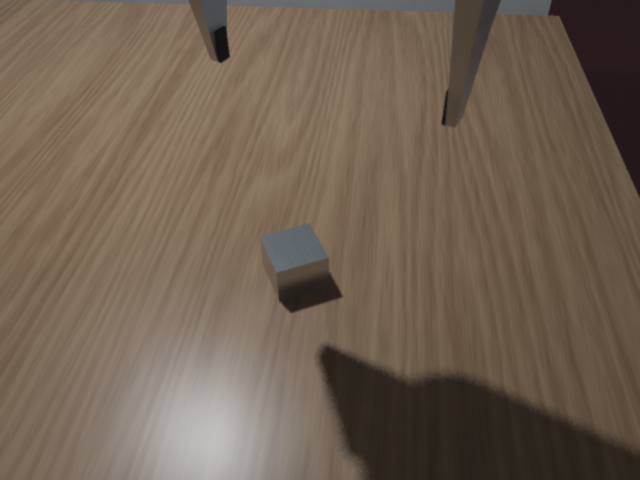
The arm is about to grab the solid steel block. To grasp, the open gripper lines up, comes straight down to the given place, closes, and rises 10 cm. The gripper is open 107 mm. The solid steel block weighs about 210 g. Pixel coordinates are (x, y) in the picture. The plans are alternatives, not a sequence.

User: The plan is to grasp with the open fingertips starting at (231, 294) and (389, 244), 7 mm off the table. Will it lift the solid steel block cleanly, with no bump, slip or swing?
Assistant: Yes.

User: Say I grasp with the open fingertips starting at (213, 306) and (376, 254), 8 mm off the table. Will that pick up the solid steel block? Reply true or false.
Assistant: true

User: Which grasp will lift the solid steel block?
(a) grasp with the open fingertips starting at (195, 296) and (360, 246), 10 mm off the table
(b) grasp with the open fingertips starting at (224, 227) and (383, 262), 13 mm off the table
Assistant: (a)

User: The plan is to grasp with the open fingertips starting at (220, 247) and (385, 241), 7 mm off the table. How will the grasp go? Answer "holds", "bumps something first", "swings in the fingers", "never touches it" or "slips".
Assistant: slips

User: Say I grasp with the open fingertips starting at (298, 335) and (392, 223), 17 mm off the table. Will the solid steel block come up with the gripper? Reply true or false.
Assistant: false

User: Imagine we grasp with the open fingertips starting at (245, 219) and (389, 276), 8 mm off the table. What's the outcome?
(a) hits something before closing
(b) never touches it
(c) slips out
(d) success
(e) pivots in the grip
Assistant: c

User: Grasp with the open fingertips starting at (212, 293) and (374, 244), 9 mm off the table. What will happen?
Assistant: It's held firmly, and lifts cleanly.

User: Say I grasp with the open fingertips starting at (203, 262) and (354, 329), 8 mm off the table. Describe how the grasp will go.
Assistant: A finger catches its edge, and pushes it aside.
